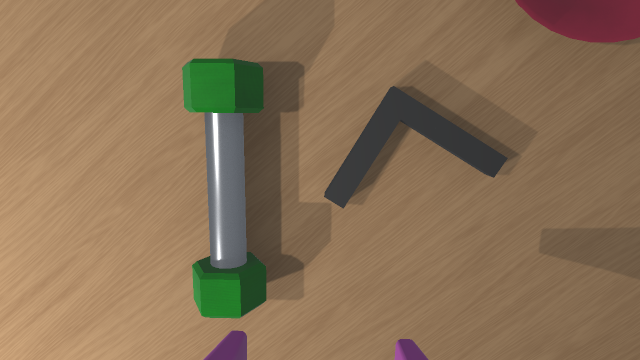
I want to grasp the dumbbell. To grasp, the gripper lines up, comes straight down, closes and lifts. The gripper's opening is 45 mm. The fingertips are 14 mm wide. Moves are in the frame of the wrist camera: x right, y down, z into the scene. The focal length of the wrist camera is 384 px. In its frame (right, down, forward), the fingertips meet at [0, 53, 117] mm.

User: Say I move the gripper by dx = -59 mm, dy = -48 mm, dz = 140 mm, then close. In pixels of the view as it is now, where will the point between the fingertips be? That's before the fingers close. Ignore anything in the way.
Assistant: [231, 187]

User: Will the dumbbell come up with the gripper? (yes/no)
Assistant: yes
